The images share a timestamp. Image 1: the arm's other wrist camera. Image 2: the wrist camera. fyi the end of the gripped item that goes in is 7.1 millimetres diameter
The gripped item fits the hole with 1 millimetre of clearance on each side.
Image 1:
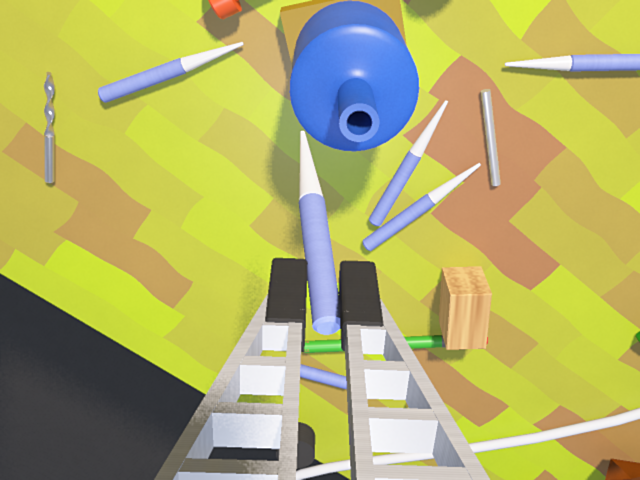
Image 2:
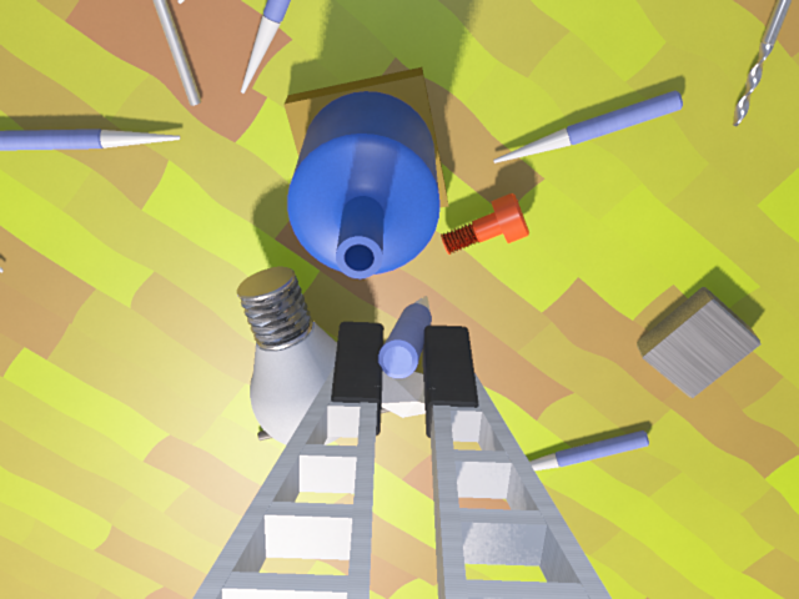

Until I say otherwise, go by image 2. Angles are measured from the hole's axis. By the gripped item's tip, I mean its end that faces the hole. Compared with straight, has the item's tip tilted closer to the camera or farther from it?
Farther from the camera.

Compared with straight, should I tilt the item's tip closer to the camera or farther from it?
Closer to the camera.

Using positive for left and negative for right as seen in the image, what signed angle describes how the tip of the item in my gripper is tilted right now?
-6°

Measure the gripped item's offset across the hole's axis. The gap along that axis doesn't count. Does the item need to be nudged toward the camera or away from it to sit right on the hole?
Toward it

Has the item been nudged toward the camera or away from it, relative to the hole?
Away from it
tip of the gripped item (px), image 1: [302, 132]
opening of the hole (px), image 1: [359, 122]
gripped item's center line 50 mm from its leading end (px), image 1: [317, 249]
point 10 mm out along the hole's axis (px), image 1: [360, 132]
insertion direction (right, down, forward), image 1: [0.00, -0.49, 0.87]
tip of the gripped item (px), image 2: [425, 298]
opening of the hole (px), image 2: [359, 257]
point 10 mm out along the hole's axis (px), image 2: [357, 273]
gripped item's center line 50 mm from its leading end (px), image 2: [409, 333]
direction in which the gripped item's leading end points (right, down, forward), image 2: [0.10, -0.16, 0.98]
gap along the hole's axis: 18.9 mm
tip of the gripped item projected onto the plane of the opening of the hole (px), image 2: [423, 267]
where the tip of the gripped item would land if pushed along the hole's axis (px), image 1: [303, 113]

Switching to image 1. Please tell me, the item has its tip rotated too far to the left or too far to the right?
Too far to the left.
